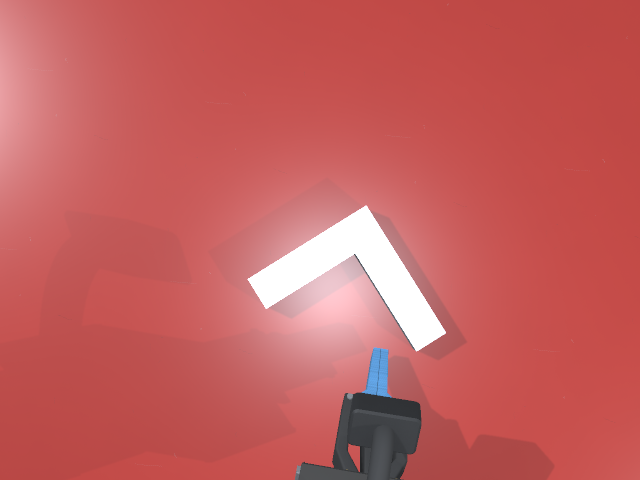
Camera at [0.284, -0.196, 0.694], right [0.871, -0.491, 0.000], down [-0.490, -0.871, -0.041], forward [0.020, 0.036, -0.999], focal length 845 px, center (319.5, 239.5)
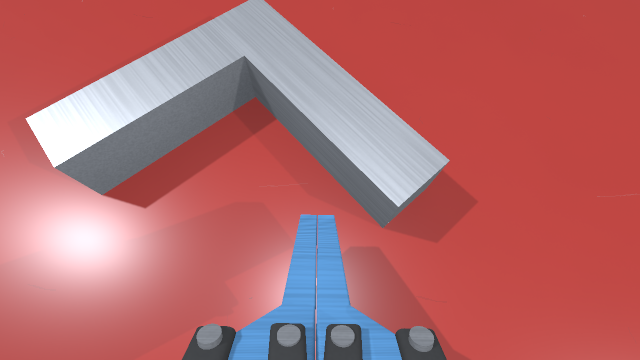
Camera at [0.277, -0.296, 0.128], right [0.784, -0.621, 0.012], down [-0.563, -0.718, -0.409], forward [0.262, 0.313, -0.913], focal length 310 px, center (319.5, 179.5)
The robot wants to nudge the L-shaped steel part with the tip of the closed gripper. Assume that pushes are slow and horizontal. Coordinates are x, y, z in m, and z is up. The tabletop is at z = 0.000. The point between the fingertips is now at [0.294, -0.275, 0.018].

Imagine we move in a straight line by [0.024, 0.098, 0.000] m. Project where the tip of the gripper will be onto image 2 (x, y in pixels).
[229, 46]

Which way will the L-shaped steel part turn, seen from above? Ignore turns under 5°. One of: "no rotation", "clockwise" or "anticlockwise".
no rotation
